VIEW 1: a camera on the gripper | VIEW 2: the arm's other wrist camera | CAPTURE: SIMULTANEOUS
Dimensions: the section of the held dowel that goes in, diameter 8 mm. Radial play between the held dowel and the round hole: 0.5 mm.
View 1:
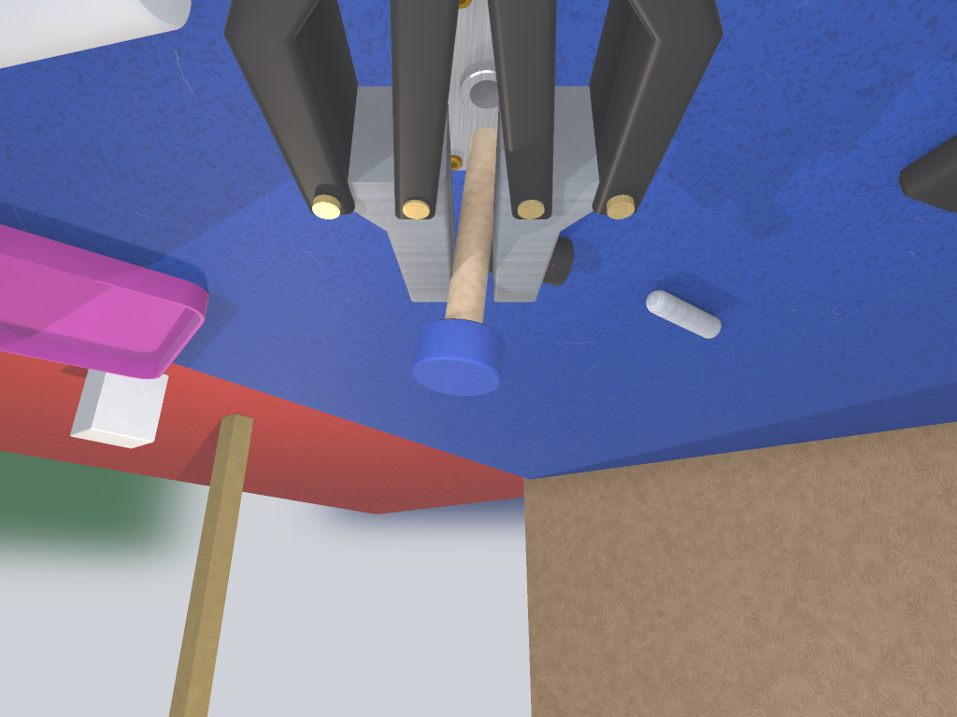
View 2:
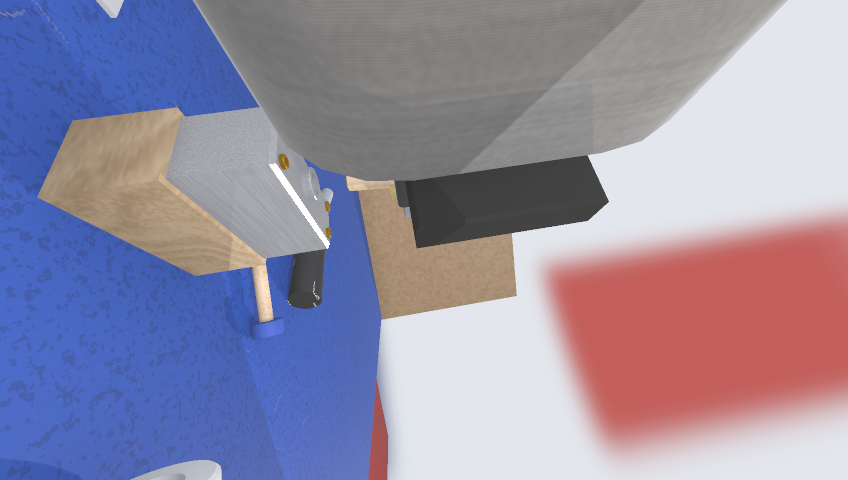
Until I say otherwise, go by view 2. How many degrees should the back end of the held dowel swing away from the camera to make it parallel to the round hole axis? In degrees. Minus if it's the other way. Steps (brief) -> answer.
If it were straight, the held dowel would be seen about 82° from end-on
It's seen about 76° from end-on
Its back end leans 82 - 76 = 6° nearer to the camera, so its leading end points further from the camera
Answer: 6
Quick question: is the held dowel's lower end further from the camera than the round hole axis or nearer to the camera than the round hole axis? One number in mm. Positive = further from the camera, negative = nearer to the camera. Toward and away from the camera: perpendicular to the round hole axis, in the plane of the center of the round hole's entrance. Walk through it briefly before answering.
View 2: leading end at (348,181), round hole at (315,183)
View 1: leading end at (487,138), round hole at (487,94)
Let g be the gap along the axis, d the offset away from view 2's camera, and s the offset downward in view 2
s ≈ 1.0 mm
In view 2 it looks 13.0 mm out along the axis: 0.97 g + 0.24 d = 13.0
In view 1 it looks -0.2 mm across the axis (right is positive): 0.55 d - 0.83 s = -0.2
Solving: g = 13.1 mm, d = 1.1 mm
Answer: 1.1
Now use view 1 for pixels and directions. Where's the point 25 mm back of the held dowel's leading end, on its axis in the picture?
(476,218)
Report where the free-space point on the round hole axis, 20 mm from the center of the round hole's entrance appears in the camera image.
(487,156)
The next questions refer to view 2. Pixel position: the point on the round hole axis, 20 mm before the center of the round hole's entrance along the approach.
(363,176)
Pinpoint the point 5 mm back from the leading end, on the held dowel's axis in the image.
(359,180)
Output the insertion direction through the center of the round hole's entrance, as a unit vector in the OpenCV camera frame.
[-0.99, 0.16, -0.06]
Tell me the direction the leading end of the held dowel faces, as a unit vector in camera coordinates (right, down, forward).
[-1.00, 0.08, 0.01]
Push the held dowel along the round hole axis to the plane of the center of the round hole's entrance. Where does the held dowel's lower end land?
(316,186)
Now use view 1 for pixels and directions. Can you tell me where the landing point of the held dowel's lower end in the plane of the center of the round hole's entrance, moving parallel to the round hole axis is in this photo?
(486,99)
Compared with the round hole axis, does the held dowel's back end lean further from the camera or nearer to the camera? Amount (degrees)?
3° nearer
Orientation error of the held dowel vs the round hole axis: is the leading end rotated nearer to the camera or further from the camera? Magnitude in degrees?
3° further
